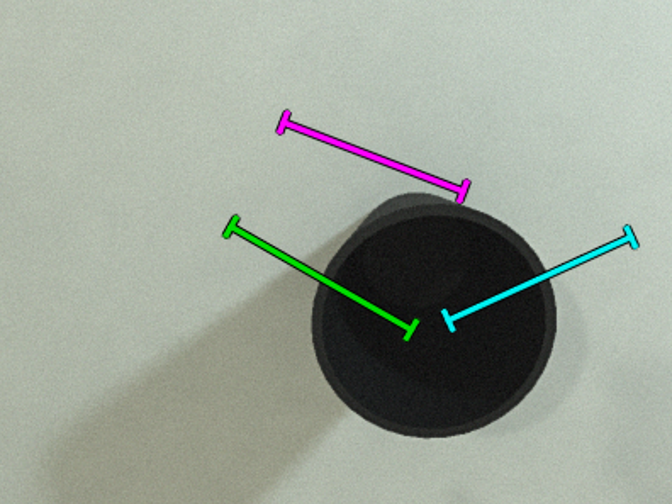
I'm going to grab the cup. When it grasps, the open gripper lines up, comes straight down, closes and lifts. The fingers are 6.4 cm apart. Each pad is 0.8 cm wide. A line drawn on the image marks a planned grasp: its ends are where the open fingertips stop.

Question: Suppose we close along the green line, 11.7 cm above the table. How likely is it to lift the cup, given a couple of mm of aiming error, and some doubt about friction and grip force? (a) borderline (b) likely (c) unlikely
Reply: c
